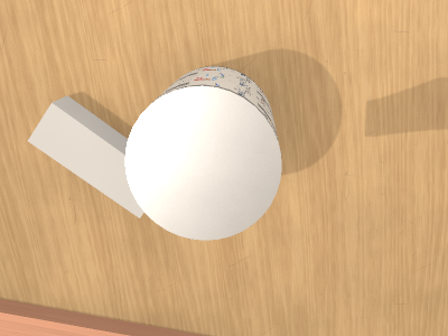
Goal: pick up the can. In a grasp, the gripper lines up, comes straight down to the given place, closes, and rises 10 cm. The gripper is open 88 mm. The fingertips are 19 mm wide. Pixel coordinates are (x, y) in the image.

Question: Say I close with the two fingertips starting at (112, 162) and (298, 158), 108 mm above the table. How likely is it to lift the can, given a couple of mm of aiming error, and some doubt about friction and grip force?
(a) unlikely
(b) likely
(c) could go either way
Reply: c
